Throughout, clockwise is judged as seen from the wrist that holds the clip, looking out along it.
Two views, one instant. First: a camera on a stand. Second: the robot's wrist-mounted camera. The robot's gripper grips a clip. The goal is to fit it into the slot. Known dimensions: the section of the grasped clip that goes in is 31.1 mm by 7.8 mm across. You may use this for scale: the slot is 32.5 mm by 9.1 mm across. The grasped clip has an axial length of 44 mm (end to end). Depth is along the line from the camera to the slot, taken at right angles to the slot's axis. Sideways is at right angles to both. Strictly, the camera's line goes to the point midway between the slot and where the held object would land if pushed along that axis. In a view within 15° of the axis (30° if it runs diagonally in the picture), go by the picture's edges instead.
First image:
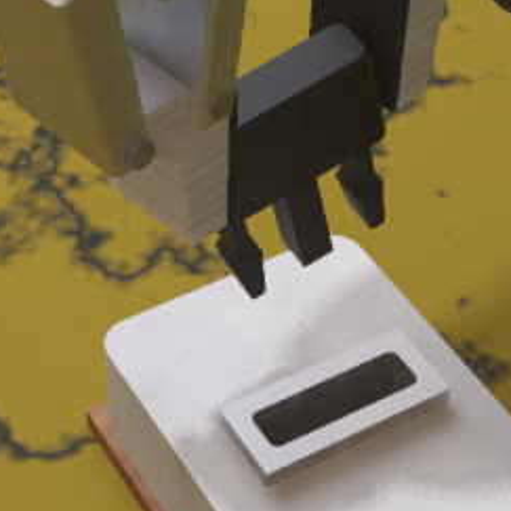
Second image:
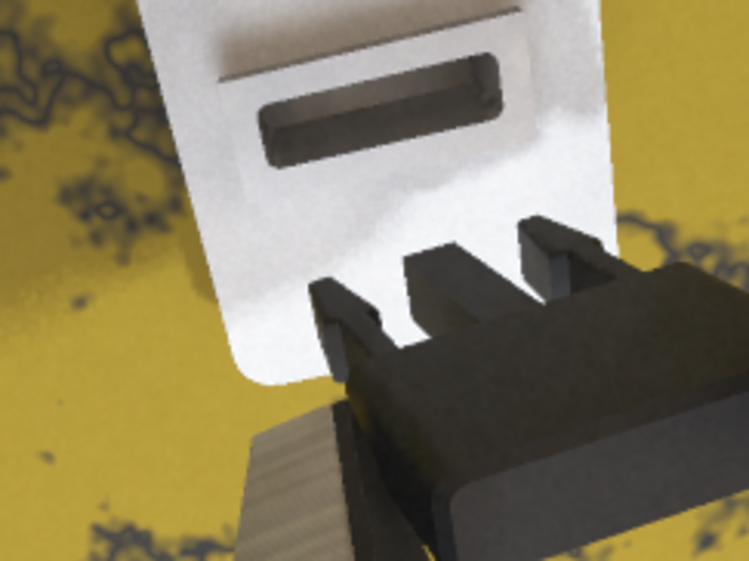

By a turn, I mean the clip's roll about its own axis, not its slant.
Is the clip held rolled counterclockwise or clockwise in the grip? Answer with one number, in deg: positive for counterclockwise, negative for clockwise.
-15

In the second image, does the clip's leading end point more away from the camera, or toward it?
Away
